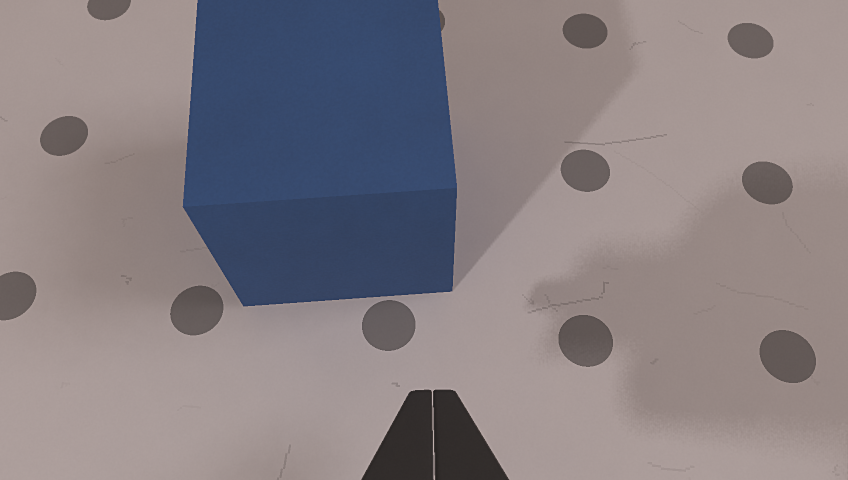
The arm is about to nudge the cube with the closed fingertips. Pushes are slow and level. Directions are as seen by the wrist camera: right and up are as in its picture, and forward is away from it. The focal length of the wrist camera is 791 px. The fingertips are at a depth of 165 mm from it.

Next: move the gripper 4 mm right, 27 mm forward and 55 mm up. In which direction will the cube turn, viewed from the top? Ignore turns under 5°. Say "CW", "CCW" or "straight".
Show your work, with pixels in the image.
The push goes from (432, 396) to (446, 150).
In the image, it goes mostly up.
The center of mass is at (333, 154). Projected to the push's height, it's at (331, 145).
The push's line passes right of the center of mass.
Pushing up, right of the center of mass, turns it counterclockwise.
Answer: CCW

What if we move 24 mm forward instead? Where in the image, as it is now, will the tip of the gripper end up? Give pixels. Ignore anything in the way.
(431, 376)
